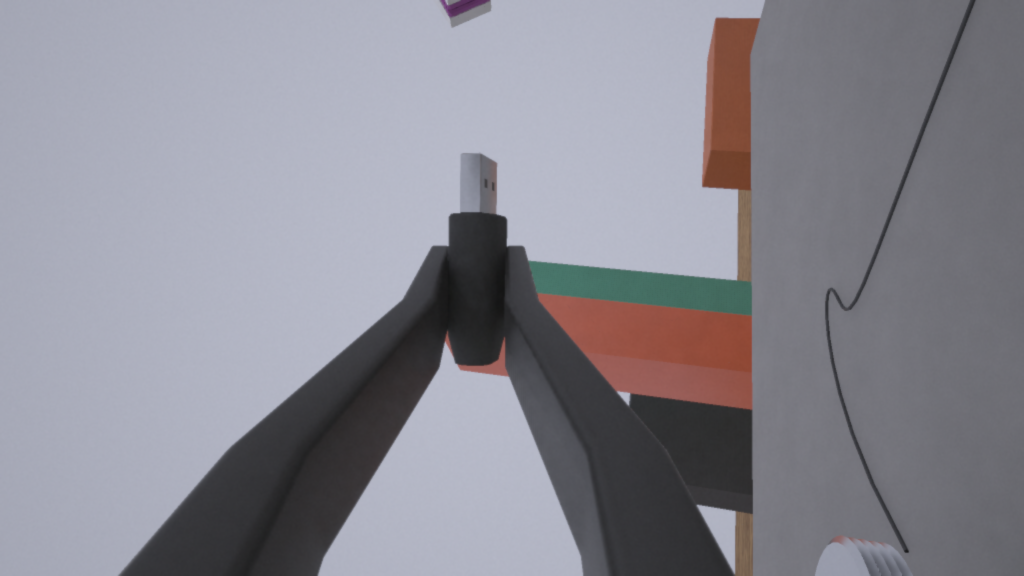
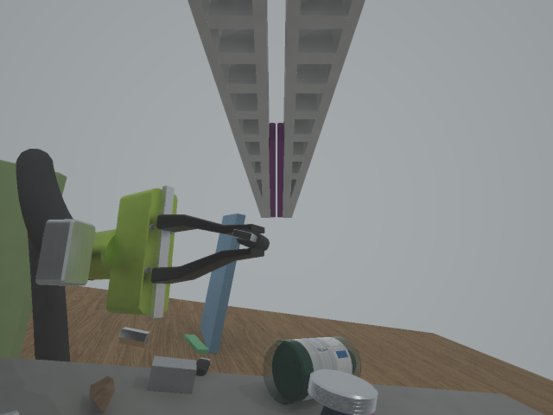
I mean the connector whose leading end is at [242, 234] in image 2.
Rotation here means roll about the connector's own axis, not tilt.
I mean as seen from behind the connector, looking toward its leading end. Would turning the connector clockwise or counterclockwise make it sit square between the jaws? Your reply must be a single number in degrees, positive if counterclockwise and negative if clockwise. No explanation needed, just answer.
-14
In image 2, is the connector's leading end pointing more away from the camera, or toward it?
Toward
